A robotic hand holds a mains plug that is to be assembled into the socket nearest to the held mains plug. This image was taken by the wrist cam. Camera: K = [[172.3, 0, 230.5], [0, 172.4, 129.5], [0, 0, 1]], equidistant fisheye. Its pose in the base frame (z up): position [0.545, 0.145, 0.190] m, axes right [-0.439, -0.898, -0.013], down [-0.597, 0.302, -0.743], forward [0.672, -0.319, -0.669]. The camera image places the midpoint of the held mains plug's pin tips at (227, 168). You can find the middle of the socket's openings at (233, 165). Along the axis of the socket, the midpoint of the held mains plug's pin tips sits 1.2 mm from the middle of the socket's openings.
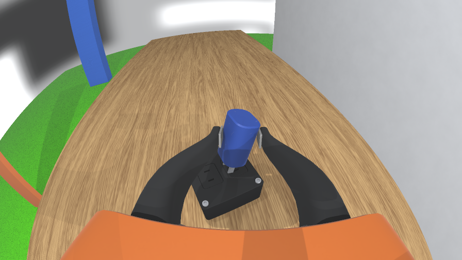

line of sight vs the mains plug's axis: 46°
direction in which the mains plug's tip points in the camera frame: [-0.23, 0.82, 0.53]
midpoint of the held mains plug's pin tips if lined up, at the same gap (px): (233, 165)
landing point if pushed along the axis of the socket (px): (227, 169)

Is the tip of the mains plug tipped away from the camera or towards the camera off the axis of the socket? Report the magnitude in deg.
towards, 9°

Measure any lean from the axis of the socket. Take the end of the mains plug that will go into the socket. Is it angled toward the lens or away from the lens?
Toward the lens

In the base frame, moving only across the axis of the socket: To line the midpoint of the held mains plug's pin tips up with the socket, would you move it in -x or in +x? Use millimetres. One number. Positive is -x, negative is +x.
-1

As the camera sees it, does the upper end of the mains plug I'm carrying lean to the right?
Yes

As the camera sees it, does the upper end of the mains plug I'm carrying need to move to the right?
No

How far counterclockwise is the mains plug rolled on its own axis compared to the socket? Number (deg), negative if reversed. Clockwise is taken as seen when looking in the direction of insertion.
-2

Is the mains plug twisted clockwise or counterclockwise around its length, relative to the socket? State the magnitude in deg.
clockwise, 2°

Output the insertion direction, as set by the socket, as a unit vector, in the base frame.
[0.00, 0.00, -1.00]

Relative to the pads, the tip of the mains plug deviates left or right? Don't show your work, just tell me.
left

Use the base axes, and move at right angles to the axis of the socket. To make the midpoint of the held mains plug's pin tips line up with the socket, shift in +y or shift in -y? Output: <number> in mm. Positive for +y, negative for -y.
-8

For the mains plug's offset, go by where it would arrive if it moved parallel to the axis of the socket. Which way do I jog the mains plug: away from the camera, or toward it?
away

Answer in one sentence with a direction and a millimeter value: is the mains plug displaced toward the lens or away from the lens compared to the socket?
It is displaced 4 mm toward the lens.

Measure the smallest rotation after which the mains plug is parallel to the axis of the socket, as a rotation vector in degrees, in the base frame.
[-17, -2, 0]

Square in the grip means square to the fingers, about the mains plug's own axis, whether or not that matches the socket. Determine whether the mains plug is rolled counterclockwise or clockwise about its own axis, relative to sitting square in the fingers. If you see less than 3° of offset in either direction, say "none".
counterclockwise
